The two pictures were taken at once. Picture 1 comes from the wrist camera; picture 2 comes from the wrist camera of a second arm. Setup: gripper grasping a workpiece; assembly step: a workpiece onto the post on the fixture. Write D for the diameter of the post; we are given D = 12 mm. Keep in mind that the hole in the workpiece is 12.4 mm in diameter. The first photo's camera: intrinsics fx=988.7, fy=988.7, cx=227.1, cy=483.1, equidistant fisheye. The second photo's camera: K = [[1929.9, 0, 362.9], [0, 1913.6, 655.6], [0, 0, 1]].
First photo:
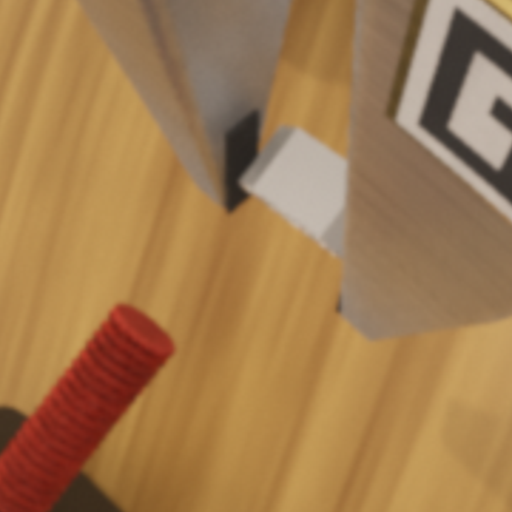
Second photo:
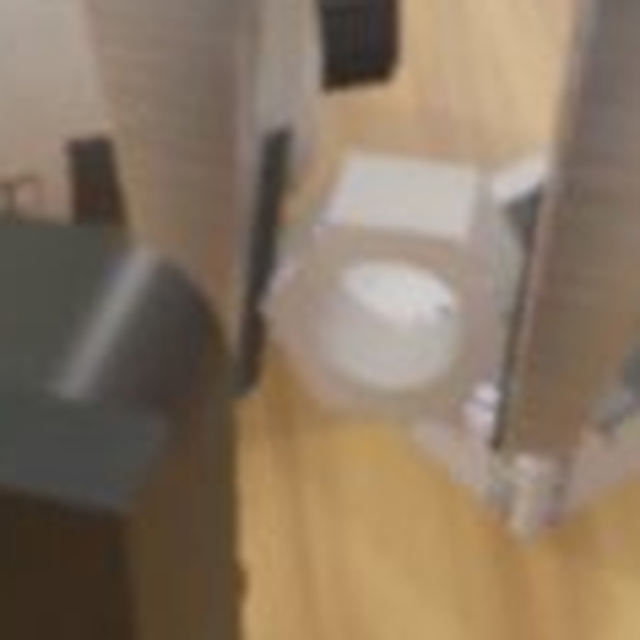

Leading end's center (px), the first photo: [299, 227]
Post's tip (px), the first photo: [146, 326]
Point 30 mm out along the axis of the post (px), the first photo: [274, 170]
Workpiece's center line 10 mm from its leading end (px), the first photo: [343, 169]
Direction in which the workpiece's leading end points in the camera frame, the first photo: [-0.59, 0.78, 0.23]
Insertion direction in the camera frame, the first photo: [-0.62, 0.70, 0.34]
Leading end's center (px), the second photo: [388, 326]
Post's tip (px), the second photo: [179, 563]
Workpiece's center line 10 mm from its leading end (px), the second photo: [407, 260]
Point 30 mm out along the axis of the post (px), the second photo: [291, 314]
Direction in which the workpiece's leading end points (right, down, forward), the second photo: [-0.17, 0.69, -0.70]
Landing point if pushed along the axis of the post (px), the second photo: [297, 555]
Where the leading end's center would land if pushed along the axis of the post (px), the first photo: [180, 370]
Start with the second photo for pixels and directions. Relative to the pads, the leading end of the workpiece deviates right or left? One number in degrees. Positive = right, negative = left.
5
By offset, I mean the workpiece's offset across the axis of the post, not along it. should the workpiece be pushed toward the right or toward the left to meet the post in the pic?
toward the left
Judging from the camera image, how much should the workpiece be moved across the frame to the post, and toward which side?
8 mm toward the left
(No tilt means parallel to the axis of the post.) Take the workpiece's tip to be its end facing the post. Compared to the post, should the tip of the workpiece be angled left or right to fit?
Left.
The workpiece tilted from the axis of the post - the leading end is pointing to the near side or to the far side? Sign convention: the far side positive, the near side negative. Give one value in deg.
-8
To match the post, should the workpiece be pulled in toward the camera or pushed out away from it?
Pushed out
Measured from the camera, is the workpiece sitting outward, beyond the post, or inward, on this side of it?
Inward
